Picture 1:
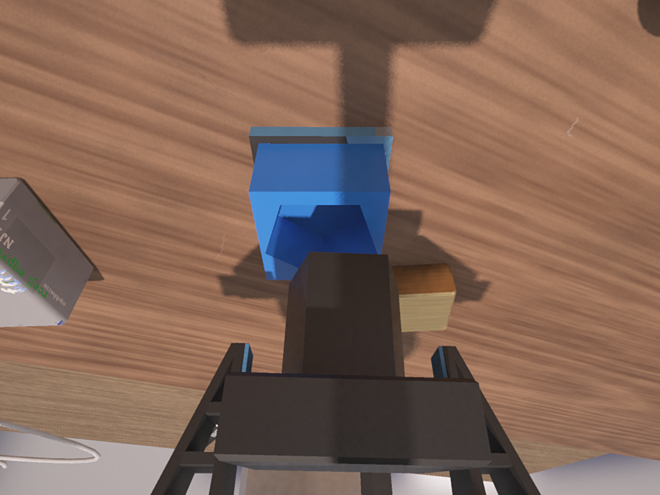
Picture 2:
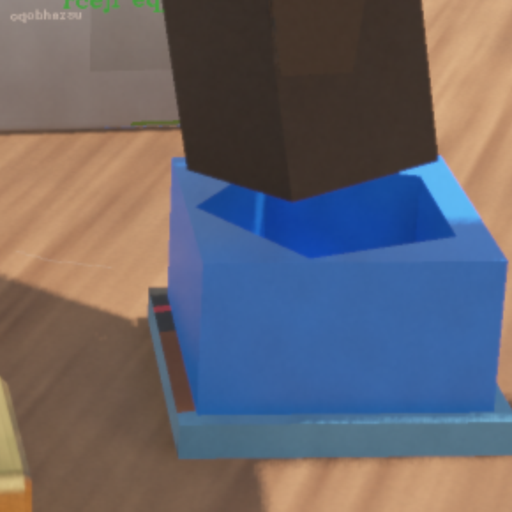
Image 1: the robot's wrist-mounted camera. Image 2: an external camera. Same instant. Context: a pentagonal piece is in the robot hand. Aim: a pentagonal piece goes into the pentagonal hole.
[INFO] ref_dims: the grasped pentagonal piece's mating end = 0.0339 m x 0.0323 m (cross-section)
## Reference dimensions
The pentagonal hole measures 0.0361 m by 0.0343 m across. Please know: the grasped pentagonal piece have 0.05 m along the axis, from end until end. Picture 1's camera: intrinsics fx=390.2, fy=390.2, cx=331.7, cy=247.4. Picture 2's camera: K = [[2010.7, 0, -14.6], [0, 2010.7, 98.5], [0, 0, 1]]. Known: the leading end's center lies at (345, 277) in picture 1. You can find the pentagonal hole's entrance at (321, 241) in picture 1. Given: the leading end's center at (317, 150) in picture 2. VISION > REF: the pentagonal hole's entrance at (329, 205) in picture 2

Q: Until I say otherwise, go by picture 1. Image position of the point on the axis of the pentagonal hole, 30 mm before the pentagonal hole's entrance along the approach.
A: (319, 327)
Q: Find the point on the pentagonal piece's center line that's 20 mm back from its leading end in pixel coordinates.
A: (344, 343)
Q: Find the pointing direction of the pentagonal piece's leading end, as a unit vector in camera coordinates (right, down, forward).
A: [0.02, -0.85, 0.52]
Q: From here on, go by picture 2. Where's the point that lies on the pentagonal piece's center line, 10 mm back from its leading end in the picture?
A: (308, 81)
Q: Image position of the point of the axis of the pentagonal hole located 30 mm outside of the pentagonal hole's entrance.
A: (341, 1)
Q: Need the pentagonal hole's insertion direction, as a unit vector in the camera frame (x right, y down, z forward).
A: [0.00, 0.94, 0.34]
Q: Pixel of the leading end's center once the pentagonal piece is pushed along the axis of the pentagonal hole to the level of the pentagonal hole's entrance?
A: (312, 226)
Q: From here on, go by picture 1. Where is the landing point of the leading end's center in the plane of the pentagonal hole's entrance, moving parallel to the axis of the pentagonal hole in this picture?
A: (344, 249)
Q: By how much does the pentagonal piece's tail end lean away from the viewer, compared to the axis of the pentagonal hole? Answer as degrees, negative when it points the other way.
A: 10
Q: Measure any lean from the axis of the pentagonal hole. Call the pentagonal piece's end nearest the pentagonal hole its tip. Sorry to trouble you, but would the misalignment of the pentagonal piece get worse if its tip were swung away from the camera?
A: No
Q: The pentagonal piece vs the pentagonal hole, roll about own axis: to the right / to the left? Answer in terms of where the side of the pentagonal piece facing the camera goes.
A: Right
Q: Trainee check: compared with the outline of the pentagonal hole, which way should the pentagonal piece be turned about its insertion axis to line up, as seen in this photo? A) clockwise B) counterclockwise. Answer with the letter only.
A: B
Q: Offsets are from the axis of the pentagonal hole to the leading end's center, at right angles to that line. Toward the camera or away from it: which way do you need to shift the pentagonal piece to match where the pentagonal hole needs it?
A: Toward
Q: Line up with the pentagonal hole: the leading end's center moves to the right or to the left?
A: Left
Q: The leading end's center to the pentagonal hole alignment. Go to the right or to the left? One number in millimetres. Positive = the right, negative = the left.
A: -7.2
